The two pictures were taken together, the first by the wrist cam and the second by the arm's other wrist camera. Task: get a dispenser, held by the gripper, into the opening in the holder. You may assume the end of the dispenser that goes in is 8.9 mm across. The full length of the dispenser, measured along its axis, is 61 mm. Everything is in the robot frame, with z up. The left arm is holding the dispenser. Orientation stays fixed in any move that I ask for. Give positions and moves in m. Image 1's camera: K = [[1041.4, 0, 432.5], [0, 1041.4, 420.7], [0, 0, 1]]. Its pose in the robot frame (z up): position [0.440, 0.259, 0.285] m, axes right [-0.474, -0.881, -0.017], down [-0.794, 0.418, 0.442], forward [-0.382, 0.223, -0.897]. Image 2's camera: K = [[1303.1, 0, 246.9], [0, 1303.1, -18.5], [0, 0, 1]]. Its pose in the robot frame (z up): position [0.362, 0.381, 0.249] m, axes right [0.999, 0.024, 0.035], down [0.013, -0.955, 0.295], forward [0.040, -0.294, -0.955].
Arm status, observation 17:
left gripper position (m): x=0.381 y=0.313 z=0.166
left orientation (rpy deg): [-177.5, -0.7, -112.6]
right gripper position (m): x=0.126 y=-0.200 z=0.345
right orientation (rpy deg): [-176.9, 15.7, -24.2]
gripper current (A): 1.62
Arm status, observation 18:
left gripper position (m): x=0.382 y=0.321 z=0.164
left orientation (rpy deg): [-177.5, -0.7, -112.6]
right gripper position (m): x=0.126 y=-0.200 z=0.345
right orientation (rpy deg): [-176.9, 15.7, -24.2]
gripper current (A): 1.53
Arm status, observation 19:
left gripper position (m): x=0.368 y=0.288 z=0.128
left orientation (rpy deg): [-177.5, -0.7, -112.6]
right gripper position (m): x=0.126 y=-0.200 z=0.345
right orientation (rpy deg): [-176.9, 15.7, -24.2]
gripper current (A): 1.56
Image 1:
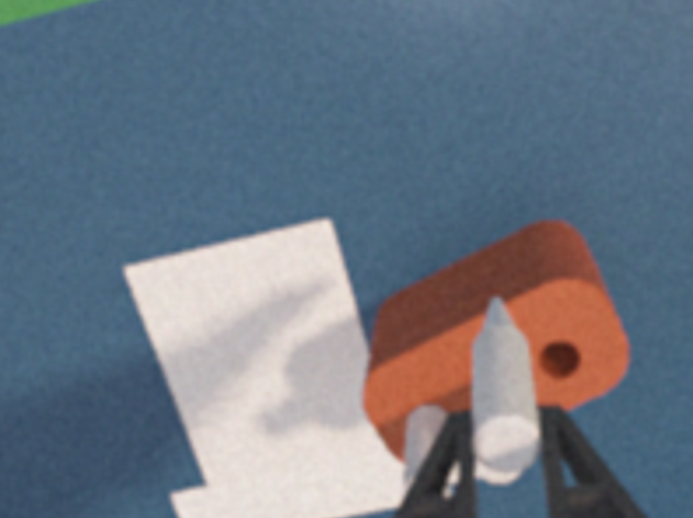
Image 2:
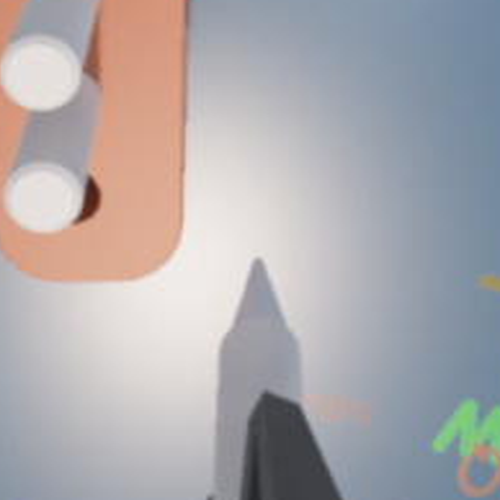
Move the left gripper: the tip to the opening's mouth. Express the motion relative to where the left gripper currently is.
x=-0.030 y=-0.003 z=-0.027
